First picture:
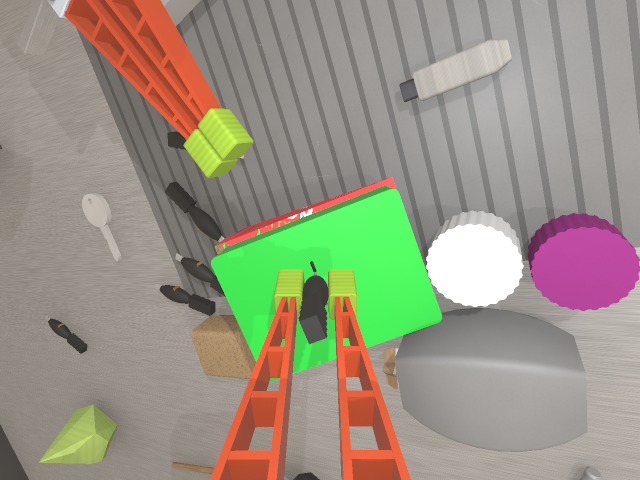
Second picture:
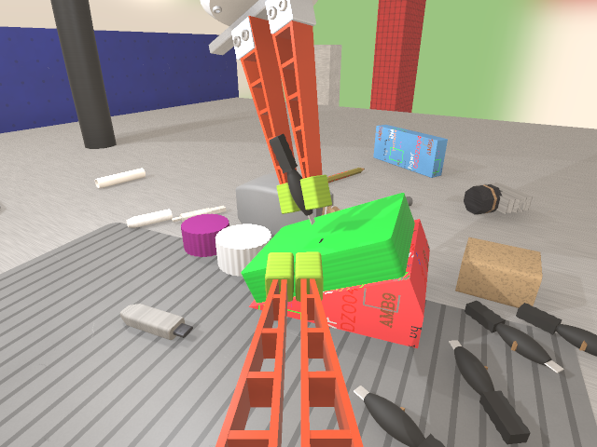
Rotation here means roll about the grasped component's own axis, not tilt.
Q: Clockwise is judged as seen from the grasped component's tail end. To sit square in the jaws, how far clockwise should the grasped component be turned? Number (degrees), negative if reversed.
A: 20.6
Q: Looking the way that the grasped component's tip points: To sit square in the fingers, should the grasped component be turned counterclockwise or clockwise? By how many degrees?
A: 20.6° clockwise
